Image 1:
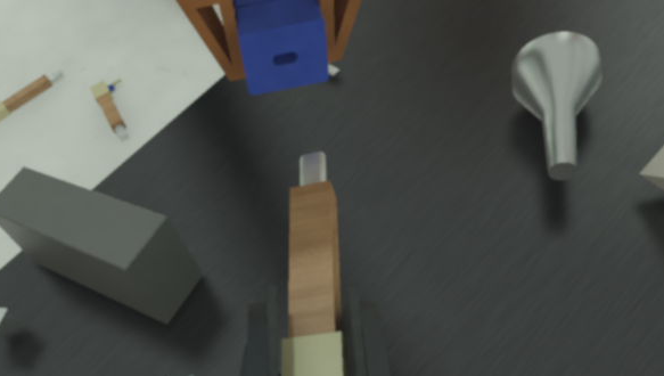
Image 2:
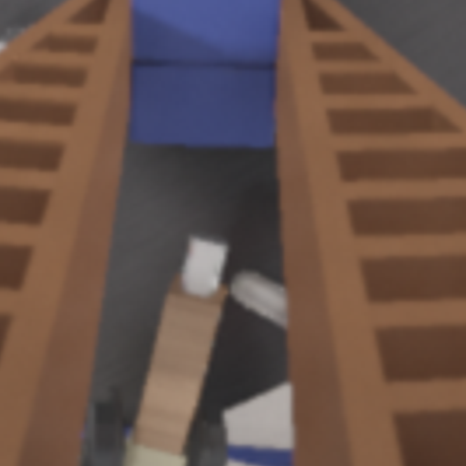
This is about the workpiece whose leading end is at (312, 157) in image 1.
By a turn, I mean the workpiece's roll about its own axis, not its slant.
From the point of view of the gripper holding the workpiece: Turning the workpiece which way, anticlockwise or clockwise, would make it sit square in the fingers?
clockwise

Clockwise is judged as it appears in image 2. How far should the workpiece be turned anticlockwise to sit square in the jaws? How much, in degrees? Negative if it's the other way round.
19
